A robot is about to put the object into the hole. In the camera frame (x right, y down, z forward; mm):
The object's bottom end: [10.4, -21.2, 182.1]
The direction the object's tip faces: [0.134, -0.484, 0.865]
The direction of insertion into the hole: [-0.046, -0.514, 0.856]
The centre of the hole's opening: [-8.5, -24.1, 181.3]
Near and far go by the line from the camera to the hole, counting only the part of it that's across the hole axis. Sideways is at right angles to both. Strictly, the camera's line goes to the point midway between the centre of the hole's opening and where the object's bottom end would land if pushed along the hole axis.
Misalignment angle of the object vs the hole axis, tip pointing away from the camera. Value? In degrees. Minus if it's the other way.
3
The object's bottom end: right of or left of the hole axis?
Right
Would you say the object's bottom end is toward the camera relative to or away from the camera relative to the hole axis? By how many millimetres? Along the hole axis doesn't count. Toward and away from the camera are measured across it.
Away, 5.1 mm
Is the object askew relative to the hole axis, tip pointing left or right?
Right
